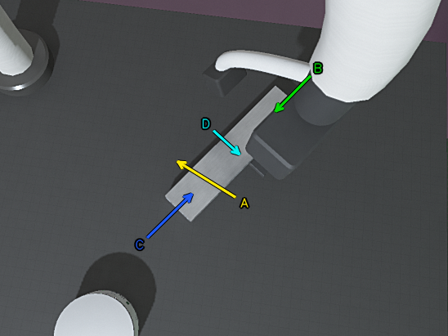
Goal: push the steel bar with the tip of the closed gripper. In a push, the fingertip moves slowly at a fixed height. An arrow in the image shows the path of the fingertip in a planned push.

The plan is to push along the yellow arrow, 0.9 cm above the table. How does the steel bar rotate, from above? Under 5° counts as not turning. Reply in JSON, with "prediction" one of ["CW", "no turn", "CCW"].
{"prediction": "CW"}

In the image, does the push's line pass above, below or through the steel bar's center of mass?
Below it

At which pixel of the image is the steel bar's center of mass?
(233, 152)

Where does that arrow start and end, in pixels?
From (234, 196) to (178, 161)
